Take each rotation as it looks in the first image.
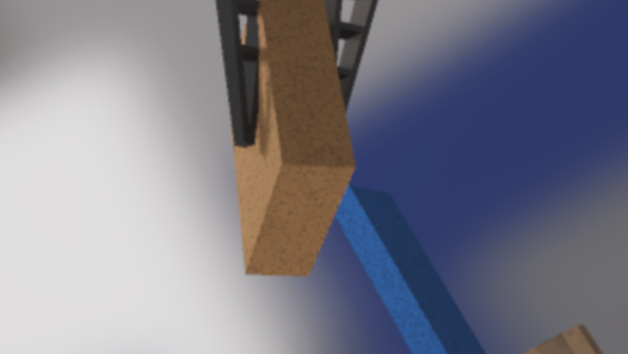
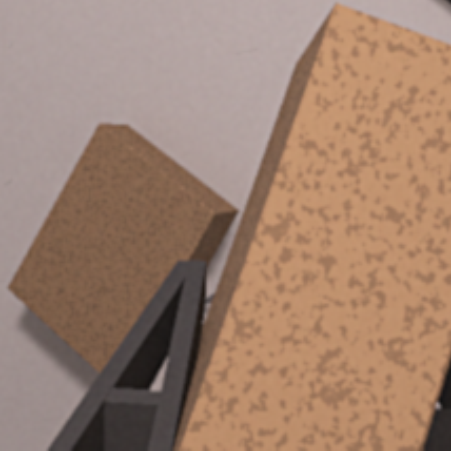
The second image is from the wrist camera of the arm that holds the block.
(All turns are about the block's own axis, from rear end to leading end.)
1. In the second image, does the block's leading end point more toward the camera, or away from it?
away

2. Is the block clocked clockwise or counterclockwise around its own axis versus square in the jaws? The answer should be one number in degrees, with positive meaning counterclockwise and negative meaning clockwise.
17
